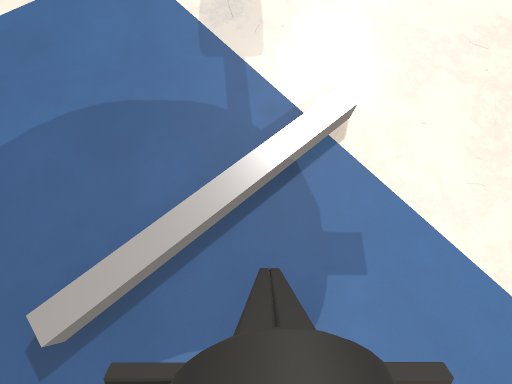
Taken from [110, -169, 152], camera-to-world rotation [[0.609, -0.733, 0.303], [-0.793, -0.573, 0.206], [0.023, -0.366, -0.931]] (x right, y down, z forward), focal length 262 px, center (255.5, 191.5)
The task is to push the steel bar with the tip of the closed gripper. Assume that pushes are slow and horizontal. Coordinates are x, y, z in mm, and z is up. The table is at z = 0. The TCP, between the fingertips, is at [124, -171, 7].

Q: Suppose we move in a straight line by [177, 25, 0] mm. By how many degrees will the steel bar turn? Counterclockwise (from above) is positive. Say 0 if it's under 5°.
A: 0

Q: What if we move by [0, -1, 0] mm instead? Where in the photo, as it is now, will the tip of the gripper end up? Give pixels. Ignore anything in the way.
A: [270, 274]

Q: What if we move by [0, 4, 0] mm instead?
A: [263, 268]

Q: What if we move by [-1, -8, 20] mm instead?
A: [285, 284]
